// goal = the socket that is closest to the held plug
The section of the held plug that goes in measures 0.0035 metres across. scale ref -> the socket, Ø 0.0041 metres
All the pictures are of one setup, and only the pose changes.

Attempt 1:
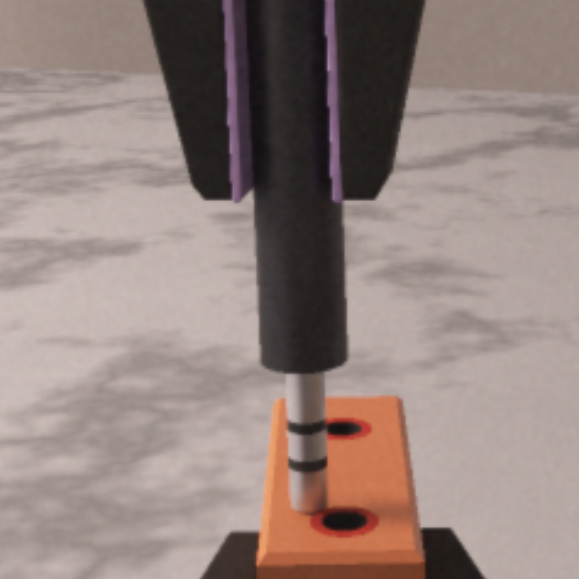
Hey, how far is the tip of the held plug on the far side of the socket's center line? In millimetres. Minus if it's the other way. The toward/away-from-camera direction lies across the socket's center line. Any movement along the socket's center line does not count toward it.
2.3
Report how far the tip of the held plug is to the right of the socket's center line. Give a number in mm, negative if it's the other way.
-3.0
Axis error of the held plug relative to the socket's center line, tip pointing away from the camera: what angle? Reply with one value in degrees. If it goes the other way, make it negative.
0
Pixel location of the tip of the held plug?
(309, 509)
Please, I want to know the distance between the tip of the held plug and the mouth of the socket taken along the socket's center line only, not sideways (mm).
0.2 mm

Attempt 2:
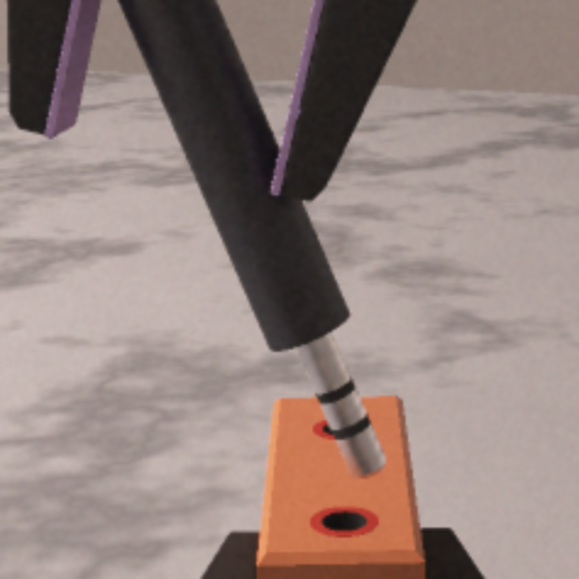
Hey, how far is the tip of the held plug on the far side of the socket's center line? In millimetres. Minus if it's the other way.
1.7
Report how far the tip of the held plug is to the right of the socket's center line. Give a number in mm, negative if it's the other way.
2.4
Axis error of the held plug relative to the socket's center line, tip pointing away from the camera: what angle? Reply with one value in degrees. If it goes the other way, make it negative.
-2
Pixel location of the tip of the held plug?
(370, 471)
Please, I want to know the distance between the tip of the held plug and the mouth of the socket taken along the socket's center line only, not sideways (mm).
3.9 mm

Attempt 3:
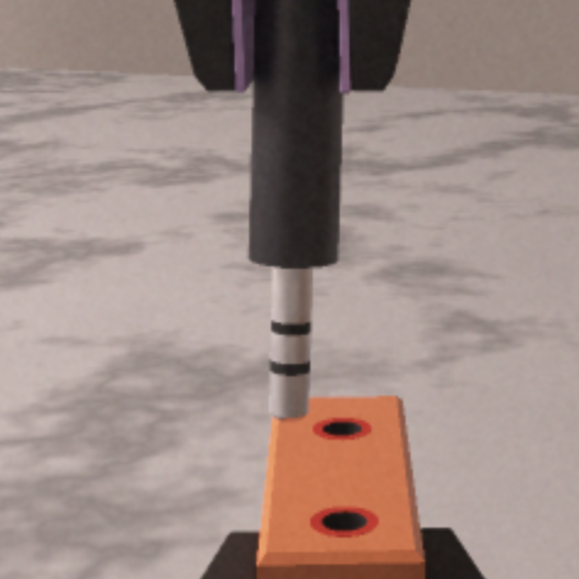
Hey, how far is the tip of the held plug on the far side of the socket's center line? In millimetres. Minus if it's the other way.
-0.2
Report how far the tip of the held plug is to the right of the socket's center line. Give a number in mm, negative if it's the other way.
-4.7
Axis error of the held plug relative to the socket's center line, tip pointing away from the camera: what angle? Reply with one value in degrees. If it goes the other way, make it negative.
-4
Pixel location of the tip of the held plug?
(288, 417)
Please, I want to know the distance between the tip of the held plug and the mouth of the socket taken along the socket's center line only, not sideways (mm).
9.8 mm

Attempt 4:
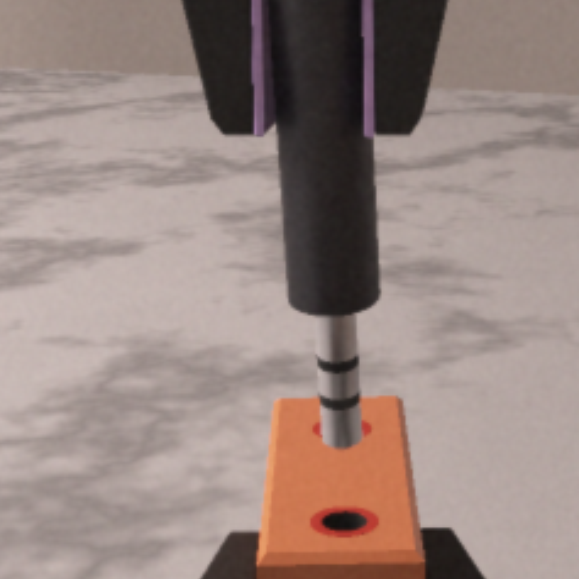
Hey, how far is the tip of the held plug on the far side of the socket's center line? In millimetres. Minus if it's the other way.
-1.5
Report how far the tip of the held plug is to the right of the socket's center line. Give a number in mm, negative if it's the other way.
0.0
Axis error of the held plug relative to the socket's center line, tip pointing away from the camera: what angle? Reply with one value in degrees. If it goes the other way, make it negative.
9
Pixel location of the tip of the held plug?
(342, 442)
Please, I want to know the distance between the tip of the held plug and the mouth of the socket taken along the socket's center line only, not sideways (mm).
7.9 mm

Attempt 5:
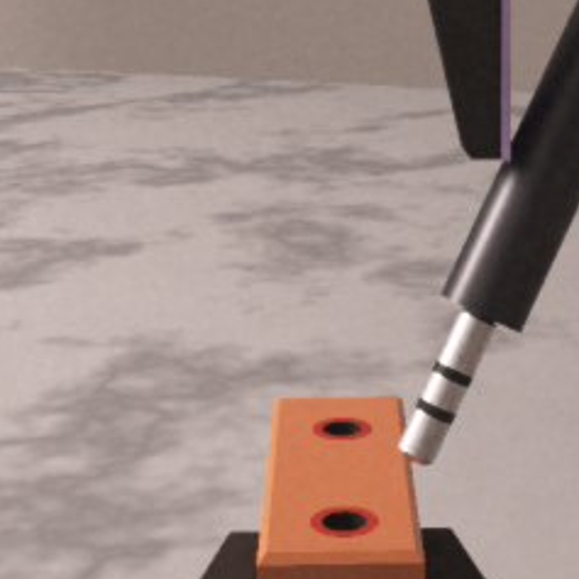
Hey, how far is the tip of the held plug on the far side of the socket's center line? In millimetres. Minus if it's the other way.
-0.4
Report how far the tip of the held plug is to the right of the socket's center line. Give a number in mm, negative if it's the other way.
6.1
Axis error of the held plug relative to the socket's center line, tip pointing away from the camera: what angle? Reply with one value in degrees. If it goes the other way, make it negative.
-13
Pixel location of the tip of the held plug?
(413, 459)
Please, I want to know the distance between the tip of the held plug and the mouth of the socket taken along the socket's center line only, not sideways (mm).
5.9 mm

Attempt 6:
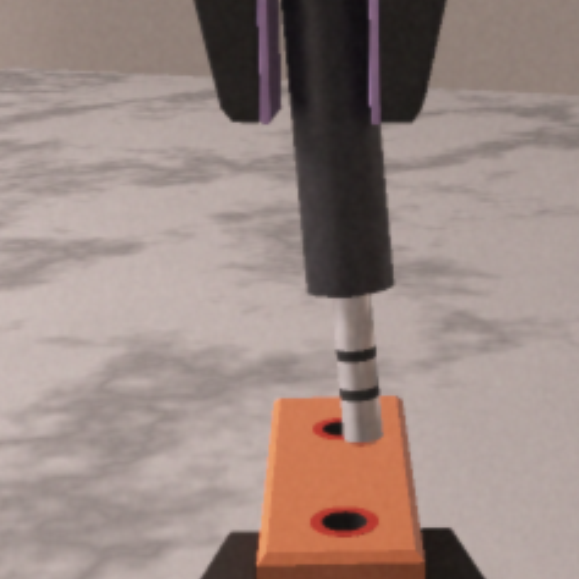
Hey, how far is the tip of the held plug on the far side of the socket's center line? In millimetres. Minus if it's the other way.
2.2
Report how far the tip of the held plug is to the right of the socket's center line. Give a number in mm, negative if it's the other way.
1.9
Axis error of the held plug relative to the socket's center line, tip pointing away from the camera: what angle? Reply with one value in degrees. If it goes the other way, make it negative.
-4
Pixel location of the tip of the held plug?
(364, 442)
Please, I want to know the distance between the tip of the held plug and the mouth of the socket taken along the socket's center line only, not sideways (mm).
6.5 mm

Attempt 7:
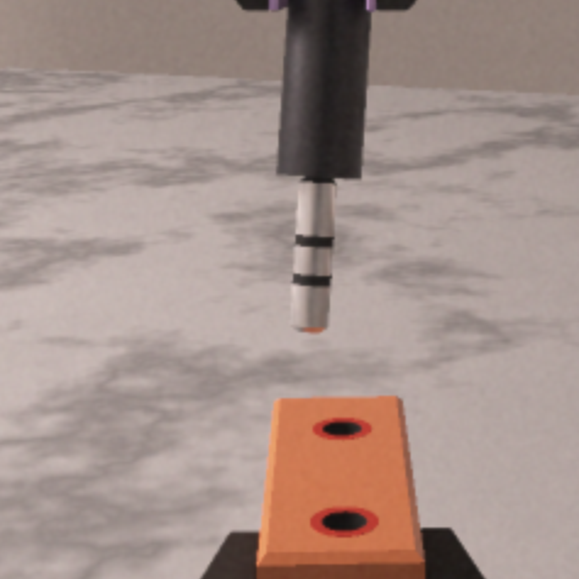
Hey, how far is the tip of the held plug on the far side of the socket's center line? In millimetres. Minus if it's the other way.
5.8
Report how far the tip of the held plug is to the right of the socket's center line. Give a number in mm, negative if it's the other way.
-2.9
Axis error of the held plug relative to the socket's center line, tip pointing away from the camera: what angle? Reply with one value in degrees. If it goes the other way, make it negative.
-11
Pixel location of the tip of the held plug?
(308, 331)
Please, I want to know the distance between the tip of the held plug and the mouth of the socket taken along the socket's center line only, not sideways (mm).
15.6 mm

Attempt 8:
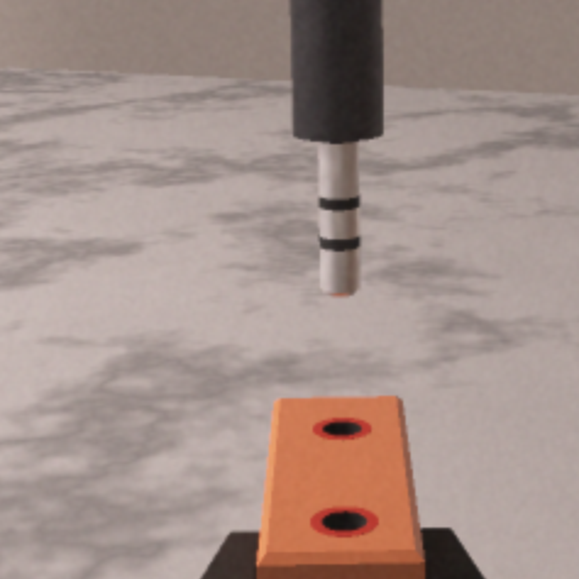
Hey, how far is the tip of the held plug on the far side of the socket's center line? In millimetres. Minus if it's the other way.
0.0
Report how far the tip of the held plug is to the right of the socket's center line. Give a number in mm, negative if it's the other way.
0.0
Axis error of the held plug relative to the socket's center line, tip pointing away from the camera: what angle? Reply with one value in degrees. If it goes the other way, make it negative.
0
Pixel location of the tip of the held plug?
(340, 293)
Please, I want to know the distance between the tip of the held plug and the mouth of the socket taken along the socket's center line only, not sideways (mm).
20.8 mm
